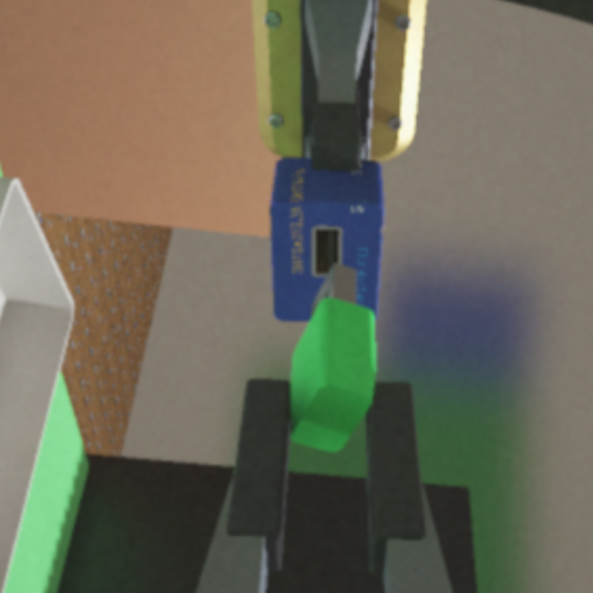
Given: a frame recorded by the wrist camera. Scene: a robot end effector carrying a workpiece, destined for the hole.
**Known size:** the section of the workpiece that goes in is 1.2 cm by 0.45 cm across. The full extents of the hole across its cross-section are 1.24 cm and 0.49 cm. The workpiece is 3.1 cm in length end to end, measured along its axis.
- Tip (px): [333, 287]
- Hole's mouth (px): [326, 252]
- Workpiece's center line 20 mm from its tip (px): [331, 367]
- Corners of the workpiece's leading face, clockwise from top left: [334, 261], [356, 268], [332, 311], [311, 305]
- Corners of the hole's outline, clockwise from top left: [315, 228], [339, 229], [337, 274], [315, 274]
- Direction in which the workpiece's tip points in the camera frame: [0.02, -0.59, 0.80]
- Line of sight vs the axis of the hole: 39.8°
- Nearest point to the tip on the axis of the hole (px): [325, 304]
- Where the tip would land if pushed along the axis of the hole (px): [334, 235]
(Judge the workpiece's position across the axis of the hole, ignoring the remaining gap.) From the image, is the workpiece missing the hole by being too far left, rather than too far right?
No
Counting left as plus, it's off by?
-1.5 mm
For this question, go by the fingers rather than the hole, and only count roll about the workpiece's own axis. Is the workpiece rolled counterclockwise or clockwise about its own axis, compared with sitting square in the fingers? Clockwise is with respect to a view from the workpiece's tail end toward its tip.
Clockwise
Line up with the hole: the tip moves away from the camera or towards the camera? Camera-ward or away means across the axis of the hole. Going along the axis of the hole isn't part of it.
Away
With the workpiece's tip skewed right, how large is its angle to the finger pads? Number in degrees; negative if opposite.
+0.2
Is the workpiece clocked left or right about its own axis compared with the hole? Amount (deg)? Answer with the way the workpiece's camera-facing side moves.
20.6° right
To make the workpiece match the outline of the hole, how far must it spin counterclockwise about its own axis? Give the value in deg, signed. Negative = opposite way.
+20.6
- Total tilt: 0.1°
